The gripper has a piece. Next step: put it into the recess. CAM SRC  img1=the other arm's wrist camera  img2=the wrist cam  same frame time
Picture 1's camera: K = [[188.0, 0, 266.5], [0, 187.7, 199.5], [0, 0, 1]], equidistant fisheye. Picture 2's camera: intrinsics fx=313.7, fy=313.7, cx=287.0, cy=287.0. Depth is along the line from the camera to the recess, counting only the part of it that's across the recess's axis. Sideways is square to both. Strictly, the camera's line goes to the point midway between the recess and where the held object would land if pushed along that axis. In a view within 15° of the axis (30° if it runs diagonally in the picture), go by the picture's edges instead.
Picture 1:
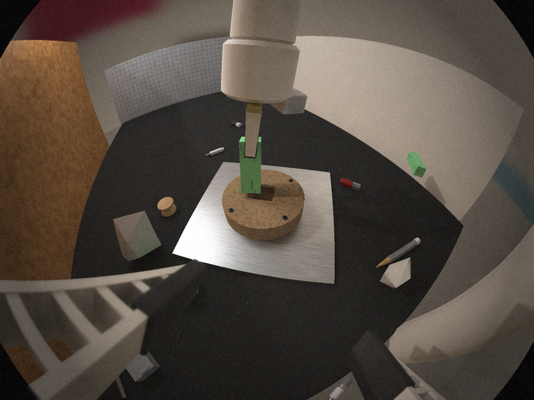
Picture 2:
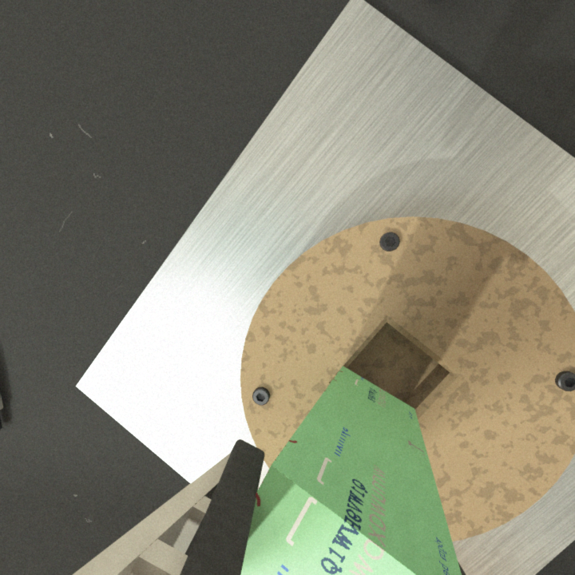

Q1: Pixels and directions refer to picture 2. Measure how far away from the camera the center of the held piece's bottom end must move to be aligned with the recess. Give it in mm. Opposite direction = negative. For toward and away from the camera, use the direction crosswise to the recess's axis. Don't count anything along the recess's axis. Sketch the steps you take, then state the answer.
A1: Picture 2: tip at (358, 419), recess at (392, 378)
Picture 1: tip at (251, 188), recess at (263, 192)
Let g be the gap along the axis, d the offset away from picture 2's camera, and s the offset to the right in picture 2
s ≈ -15.6 mm
In picture 2 it looks 7.0 mm out along the axis: 0.4 g + 0.9 d + 0.15 s = 7.0
In picture 1 it looks 6.0 mm out along the axis: 0.72 g - 0.49 d - 0.49 s = 6.0
Solving: g = 3.7 mm, d = 8.7 mm
So: -8.7

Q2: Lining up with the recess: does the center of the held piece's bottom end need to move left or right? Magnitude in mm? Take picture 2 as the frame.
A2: 15.6 mm right

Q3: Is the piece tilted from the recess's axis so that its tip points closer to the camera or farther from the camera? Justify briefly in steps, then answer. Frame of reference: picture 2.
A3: Tip at (358, 419)
50 mm back along its center line: (337, 510)
If it were straight, that would be at (387, 557)
The difference has a component of 50.6 px closer to the camera
At about 5.16 px/mm, that's 50.6 / 5.16 = 9.8 mm
Its rear end leans asin(9.8 / 50) = 11° that way, so its tip points farther from the camera
So: farther

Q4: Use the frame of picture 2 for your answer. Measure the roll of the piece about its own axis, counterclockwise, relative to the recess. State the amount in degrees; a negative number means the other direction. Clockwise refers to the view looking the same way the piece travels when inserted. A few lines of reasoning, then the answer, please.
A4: Across its tip, its midline runs from (325, 397) to (395, 442)
Matched to the recess, that would run from (329, 391) to (390, 449)
So it's rolled about 12° counterclockwise
So: 12

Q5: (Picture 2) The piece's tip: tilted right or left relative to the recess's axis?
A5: right

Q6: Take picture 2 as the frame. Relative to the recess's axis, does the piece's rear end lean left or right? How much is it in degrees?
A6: 7° left
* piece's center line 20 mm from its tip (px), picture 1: (251, 175)
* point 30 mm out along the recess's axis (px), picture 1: (263, 175)
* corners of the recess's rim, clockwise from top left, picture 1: (256, 184), (275, 186), (271, 200), (252, 197)
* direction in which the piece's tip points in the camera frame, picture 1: [-0.02, 0.84, 0.54]
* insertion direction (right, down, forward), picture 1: [0.02, 0.69, 0.72]
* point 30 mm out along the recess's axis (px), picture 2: (418, 423)
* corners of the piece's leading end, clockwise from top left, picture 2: (342, 365), (414, 408), (375, 476), (308, 429)
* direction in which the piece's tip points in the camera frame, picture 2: [0.30, 0.06, 0.95]
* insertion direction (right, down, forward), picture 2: [0.12, -0.09, 0.99]
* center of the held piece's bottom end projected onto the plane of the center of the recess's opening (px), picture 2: (357, 414)
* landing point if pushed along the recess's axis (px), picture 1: (251, 190)

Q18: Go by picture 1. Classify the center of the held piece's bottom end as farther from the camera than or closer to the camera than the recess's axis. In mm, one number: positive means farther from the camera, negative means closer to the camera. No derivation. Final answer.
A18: 5.6
